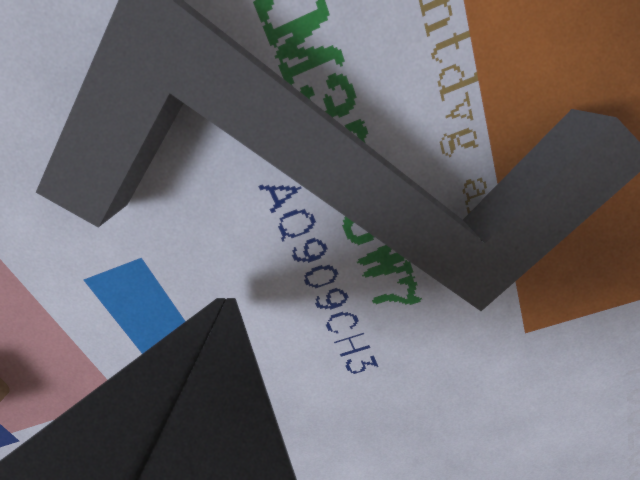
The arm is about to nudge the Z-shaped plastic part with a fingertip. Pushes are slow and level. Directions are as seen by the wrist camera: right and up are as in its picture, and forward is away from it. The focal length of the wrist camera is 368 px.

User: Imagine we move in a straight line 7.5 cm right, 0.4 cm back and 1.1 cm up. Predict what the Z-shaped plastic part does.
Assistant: It slides, and turns counterclockwise by about 10° (seen from above).
